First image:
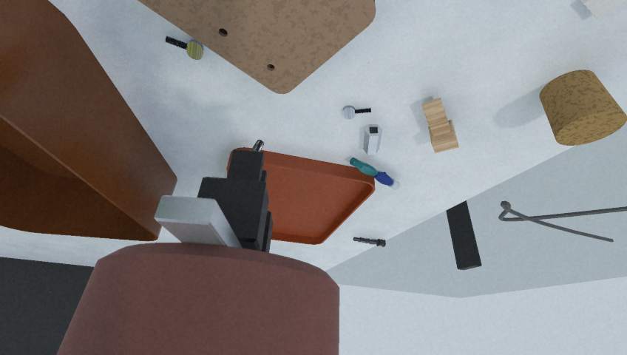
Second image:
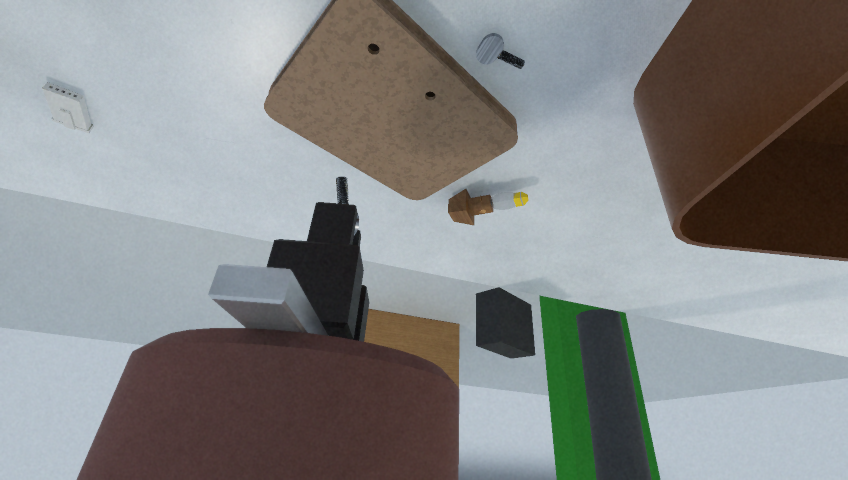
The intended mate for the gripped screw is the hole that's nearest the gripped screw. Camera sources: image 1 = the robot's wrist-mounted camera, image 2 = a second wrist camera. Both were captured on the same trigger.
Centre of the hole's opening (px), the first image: (270, 67)
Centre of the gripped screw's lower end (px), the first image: (260, 142)
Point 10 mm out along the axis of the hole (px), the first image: (268, 78)
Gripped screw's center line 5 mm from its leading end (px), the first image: (256, 148)
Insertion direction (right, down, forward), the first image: [0.05, -0.87, 0.50]
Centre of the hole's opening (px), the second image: (373, 49)
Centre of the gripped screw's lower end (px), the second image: (341, 178)
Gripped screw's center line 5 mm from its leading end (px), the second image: (342, 191)
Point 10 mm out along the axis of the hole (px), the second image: (370, 64)
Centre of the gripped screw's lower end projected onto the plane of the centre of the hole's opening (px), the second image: (366, 63)
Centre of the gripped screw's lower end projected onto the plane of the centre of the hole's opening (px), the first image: (275, 58)
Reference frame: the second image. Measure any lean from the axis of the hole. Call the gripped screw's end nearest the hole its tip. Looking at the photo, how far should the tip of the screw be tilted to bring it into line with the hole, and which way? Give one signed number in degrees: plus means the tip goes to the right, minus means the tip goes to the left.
14°
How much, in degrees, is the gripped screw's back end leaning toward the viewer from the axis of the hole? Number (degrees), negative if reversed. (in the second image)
-10
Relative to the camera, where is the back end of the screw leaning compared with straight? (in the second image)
Away from the camera
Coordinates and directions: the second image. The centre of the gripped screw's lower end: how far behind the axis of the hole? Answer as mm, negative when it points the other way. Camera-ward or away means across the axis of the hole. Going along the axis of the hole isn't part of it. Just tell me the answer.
7.5
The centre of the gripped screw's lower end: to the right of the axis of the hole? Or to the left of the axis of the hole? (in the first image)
Right
